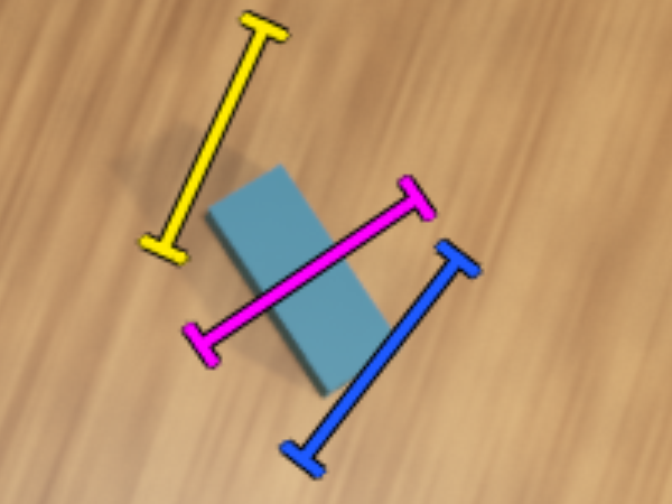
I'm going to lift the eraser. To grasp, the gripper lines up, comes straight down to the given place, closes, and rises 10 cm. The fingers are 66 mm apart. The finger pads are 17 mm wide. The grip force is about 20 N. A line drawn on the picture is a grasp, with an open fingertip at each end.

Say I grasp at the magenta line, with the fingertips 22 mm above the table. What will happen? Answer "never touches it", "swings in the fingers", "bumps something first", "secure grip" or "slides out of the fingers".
never touches it
